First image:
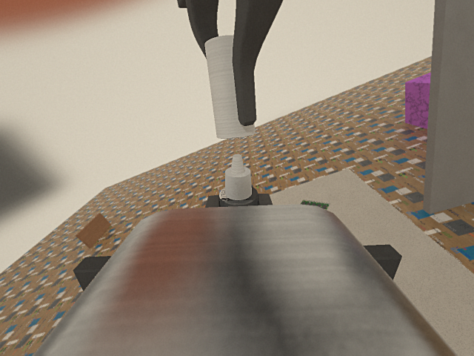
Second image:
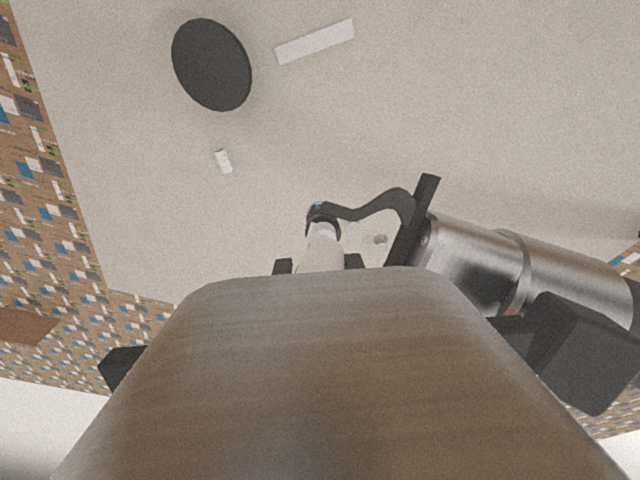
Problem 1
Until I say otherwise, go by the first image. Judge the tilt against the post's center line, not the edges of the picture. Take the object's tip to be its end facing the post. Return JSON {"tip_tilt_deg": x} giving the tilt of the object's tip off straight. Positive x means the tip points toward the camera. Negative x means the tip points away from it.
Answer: {"tip_tilt_deg": 9}

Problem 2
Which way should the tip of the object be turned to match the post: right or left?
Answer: Left

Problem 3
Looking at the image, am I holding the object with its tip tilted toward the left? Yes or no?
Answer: No

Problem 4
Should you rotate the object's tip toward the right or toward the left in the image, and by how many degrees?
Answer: Toward the left, 3°
